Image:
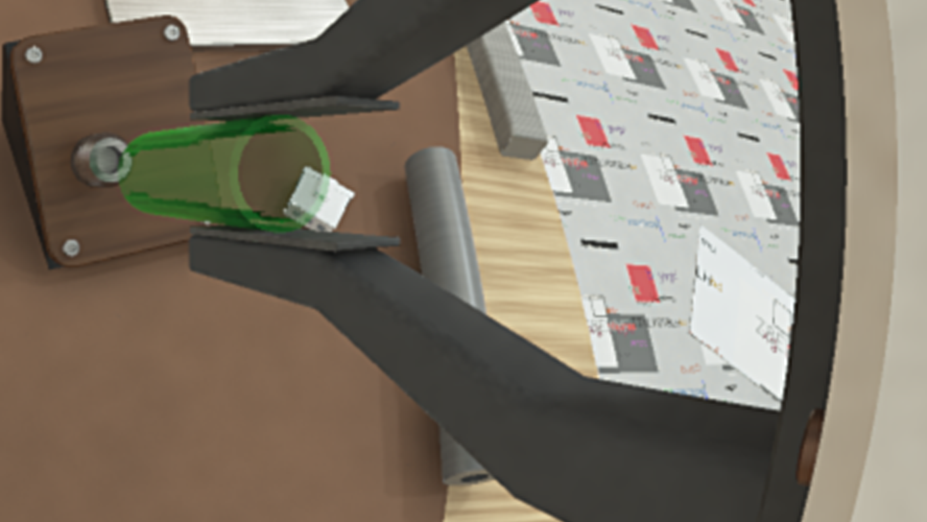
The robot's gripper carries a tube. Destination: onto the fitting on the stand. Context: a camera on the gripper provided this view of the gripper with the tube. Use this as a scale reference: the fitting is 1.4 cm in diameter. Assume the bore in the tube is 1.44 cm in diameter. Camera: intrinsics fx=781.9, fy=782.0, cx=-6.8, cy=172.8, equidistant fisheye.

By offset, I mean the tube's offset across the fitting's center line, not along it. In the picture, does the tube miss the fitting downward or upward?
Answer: It misses downward in the picture.
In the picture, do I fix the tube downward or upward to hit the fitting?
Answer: Fix it upward in the picture.
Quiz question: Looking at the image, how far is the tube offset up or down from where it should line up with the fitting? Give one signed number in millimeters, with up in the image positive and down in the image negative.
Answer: -3 mm
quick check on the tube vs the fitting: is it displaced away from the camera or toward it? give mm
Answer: away from the camera, 1 mm
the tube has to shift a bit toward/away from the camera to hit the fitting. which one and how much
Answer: toward, 1 mm
